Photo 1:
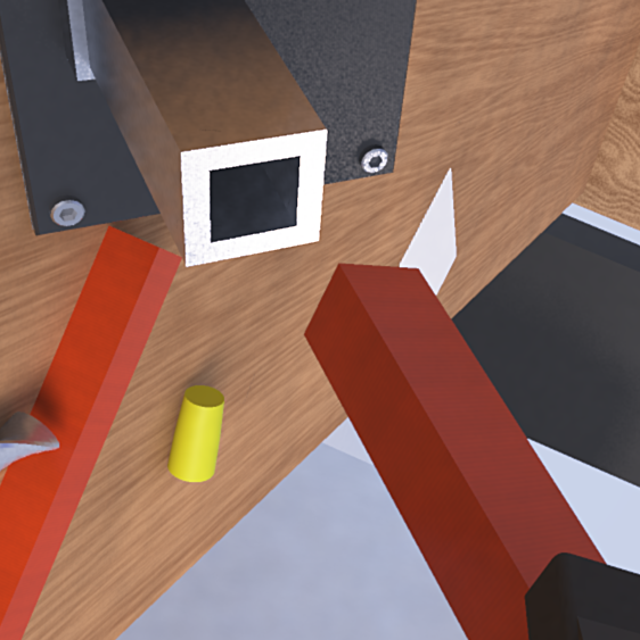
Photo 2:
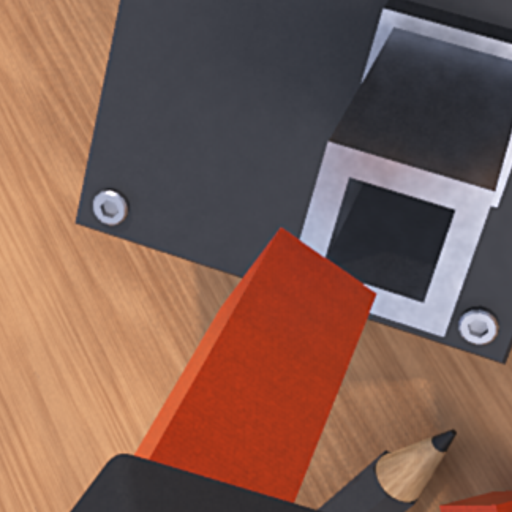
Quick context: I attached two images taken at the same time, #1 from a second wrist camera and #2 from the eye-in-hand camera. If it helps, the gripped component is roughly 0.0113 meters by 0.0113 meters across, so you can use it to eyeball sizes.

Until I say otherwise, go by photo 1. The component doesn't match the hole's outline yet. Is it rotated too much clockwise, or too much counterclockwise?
It's rotated too much clockwise.
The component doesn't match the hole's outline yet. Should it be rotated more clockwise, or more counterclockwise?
It should be rotated more counterclockwise.
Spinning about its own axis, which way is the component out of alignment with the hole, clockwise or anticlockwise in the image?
It's out clockwise.
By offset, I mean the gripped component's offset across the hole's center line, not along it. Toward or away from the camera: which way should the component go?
Toward the camera
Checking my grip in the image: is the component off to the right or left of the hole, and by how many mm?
Right, 5.2 mm
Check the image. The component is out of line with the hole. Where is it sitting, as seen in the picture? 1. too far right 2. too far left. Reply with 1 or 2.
1
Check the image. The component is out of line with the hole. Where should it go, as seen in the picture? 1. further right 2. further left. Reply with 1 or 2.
2
